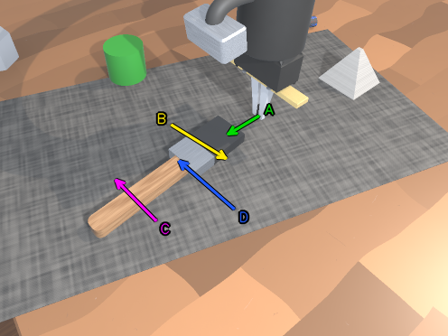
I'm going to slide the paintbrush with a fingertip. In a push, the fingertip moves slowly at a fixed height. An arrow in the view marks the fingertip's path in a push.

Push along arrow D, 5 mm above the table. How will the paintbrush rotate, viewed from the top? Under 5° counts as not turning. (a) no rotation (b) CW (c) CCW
c
